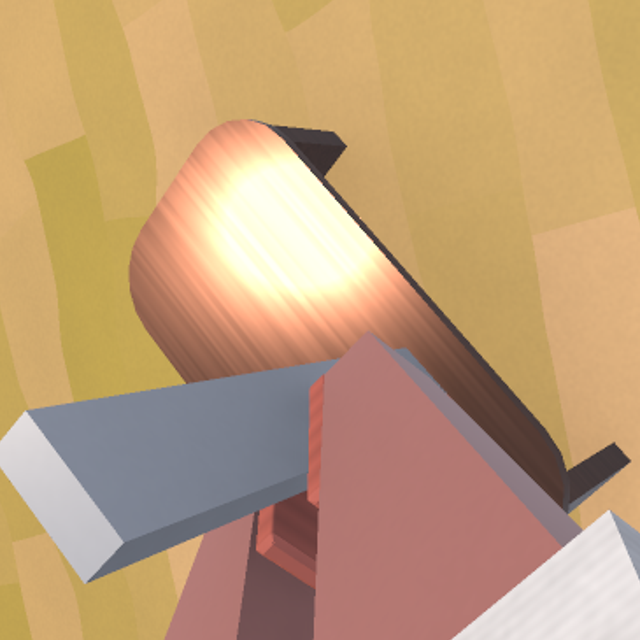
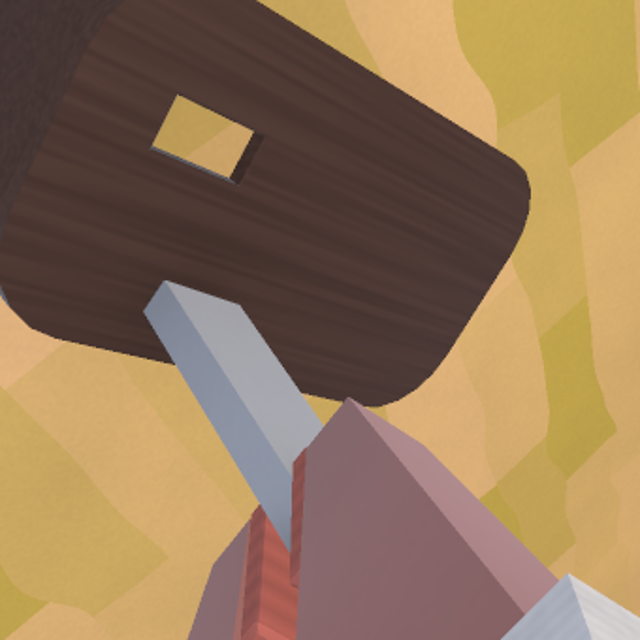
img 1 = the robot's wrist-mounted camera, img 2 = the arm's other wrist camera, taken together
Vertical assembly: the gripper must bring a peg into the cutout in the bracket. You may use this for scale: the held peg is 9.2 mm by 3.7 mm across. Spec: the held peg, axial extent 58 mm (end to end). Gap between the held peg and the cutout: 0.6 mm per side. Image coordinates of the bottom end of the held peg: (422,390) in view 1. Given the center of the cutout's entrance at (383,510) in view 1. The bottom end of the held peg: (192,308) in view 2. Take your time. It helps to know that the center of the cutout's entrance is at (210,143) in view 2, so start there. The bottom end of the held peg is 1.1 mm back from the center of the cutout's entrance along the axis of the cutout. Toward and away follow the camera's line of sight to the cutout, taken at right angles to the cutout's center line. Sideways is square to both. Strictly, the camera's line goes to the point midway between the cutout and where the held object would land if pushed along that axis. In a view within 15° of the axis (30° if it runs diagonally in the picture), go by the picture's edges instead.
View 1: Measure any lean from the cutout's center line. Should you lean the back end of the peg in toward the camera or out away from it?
away
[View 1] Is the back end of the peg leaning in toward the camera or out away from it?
toward
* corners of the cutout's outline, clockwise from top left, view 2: (178,95), (265,137), (239,186), (151,149)
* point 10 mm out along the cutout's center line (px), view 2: (277,194)
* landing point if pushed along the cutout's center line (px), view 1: (427,389)
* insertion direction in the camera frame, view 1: [0.57, -0.13, 0.81]
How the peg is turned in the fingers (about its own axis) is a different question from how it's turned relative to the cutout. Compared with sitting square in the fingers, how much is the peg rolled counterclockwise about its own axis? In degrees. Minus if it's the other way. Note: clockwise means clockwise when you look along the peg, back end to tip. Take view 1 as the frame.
0
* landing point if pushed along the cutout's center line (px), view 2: (186,302)
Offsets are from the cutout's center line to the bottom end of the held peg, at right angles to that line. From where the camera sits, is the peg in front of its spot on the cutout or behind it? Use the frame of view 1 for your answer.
in front
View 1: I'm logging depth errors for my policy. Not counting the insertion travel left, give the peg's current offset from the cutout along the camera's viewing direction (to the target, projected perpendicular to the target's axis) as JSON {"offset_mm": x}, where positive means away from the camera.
{"offset_mm": -11.4}
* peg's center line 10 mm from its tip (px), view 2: (238,378)
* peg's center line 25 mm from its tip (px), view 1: (322,419)
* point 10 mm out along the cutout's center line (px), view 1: (335,534)
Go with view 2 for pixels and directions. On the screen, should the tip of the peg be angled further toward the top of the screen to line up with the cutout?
No
